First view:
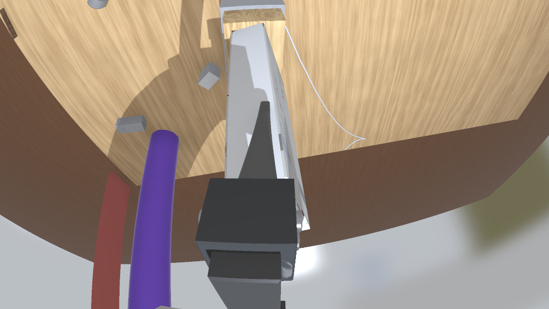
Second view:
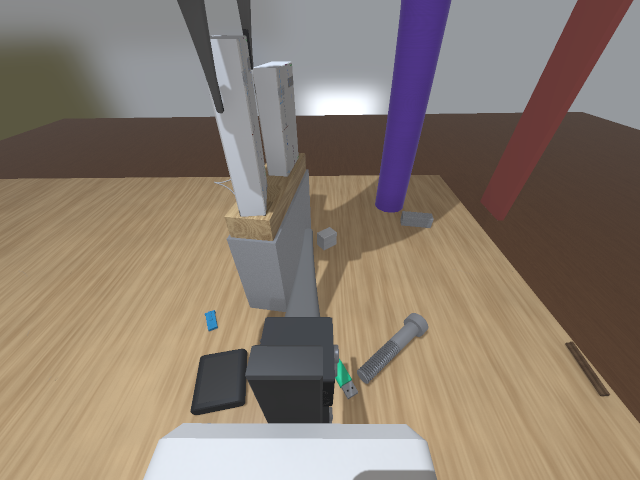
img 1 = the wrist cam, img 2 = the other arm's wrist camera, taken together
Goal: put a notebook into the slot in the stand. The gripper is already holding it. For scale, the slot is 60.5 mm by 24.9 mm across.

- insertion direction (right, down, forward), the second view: [0.01, 0.74, 0.67]
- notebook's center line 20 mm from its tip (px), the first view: (260, 74)
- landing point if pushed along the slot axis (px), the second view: (255, 200)
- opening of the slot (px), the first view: (249, 63)

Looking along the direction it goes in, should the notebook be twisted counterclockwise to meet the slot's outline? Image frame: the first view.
No.

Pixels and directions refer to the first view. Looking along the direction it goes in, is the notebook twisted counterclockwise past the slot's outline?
Yes.
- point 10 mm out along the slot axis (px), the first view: (250, 70)
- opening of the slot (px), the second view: (263, 198)
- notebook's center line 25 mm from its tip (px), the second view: (250, 176)
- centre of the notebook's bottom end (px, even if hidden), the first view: (259, 59)

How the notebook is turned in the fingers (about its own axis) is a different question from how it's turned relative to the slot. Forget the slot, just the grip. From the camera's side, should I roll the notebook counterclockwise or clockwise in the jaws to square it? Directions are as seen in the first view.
clockwise

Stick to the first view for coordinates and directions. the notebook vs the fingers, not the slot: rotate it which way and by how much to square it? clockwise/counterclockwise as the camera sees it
clockwise, 15.6°
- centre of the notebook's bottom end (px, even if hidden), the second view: (255, 199)
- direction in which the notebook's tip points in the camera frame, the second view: [-0.01, 0.73, 0.68]
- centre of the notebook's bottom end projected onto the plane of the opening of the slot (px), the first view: (259, 58)

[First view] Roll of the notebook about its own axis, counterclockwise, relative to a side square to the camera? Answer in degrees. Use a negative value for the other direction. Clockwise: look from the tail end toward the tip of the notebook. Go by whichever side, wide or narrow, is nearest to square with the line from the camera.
12.2

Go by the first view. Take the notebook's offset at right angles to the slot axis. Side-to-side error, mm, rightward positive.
8 mm

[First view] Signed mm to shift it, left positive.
8 mm
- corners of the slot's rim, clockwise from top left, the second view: (261, 184), (282, 185), (265, 215), (240, 213)

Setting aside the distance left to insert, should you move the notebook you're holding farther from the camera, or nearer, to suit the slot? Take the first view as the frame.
Farther

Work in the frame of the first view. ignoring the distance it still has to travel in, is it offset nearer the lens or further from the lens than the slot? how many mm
nearer the lens, 3 mm

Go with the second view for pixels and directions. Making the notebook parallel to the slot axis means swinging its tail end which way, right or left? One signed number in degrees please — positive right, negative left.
-1.3

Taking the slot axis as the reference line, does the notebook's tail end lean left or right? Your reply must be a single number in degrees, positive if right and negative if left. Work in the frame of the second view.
1.3
